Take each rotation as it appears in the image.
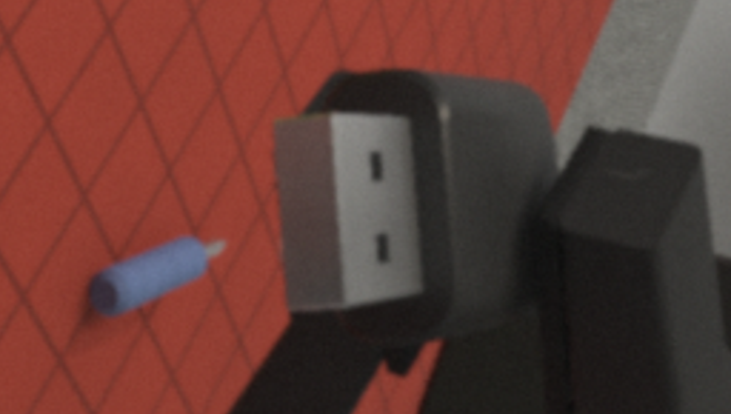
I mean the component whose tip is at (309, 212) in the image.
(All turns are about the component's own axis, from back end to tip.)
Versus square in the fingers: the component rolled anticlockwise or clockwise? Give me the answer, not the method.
Anticlockwise
